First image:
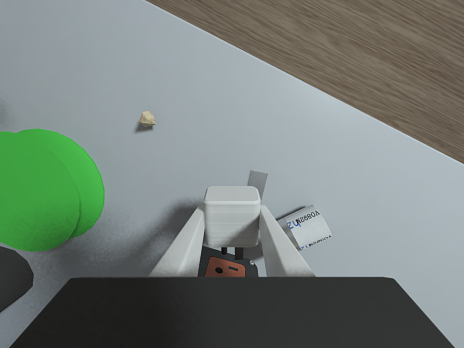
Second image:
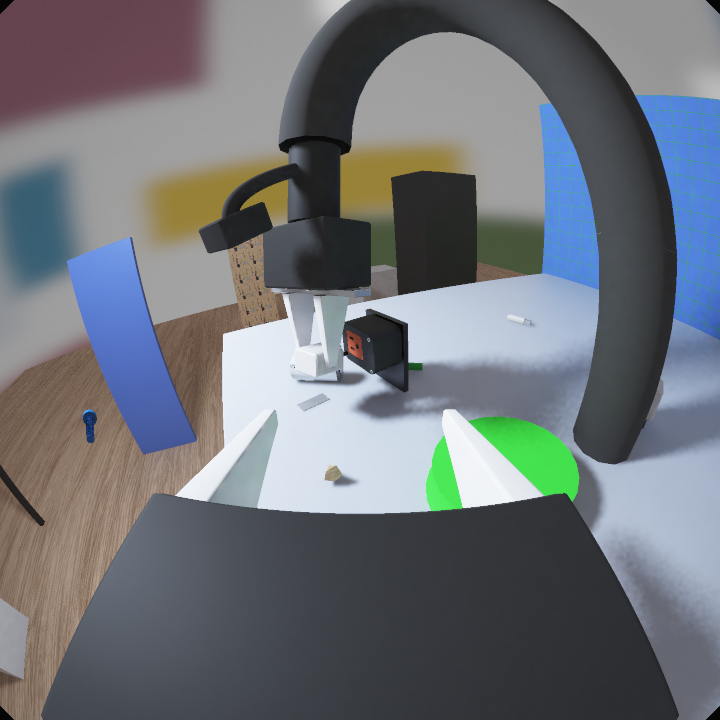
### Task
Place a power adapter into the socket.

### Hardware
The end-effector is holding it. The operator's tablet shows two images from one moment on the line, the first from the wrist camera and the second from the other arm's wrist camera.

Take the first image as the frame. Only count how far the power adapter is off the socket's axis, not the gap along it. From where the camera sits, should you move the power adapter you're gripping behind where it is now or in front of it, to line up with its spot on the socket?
In front
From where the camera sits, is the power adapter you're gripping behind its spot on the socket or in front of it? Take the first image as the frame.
Behind
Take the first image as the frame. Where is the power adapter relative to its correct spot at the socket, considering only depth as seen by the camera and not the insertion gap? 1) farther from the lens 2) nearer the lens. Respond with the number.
1
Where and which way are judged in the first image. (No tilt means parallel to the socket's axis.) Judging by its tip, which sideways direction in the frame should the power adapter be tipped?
Left
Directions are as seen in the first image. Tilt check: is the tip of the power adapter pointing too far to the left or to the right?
right
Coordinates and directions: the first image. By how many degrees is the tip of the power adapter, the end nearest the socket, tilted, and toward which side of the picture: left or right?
13° to the right
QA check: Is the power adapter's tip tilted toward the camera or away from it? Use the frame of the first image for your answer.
The tip is tilted 13° away from the camera.
